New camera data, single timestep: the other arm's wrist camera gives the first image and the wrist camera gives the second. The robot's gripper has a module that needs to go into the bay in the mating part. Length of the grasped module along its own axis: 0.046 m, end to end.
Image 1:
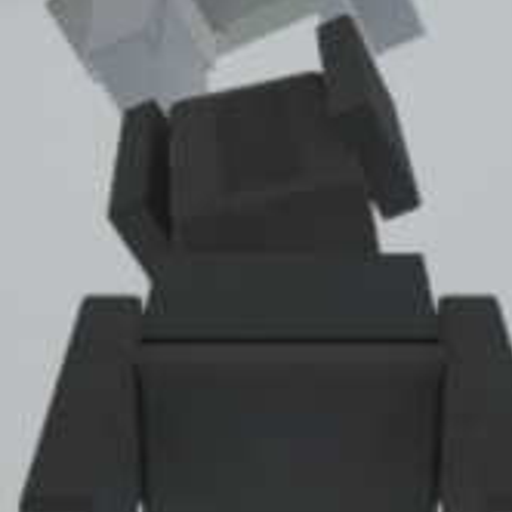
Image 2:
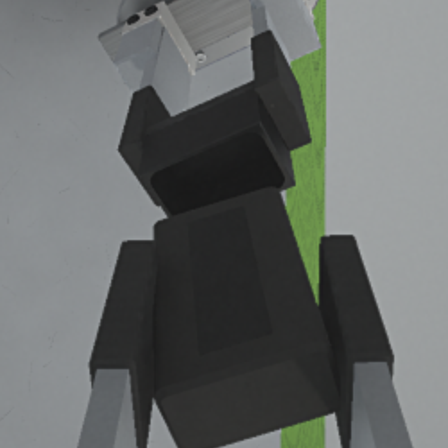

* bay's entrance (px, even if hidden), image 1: (289, 322)
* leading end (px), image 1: (280, 253)
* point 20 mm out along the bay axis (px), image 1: (289, 243)
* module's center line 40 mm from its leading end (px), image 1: (256, 137)
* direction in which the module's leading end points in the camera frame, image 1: [0.11, 0.34, -0.93]
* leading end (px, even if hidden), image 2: (224, 230)
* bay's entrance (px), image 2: (217, 180)
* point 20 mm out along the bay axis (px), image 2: (216, 233)
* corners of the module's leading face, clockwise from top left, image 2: (156, 222), (273, 186), (289, 237), (176, 271)
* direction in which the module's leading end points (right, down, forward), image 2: [-0.11, -0.41, 0.90]
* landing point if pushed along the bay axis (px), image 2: (224, 181)
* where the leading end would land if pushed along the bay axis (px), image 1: (279, 328)
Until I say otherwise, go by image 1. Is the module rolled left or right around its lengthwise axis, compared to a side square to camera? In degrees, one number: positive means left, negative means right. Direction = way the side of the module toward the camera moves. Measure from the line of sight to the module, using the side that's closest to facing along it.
1
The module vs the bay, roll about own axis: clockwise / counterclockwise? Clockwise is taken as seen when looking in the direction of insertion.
clockwise
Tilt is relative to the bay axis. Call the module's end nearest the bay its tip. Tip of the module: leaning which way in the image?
Right
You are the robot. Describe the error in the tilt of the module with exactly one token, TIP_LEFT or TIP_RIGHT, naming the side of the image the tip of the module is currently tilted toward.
TIP_RIGHT
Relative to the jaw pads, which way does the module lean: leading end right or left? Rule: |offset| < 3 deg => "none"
right
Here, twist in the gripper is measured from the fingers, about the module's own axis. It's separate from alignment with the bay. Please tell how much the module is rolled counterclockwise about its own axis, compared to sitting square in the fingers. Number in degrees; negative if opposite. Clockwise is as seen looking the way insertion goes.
14
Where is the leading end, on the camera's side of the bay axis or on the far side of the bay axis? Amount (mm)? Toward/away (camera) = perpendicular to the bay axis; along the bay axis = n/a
far side, 1 mm
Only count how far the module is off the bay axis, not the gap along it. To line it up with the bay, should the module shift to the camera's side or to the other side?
the camera's side
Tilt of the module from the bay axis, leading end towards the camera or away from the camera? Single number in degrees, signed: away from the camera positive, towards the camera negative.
0
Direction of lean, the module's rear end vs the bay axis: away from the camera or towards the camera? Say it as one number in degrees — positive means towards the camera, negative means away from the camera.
0
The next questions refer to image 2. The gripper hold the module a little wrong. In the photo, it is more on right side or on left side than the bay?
Right side
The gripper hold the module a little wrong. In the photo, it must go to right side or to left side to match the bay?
Left side
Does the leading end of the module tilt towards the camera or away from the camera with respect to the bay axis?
away
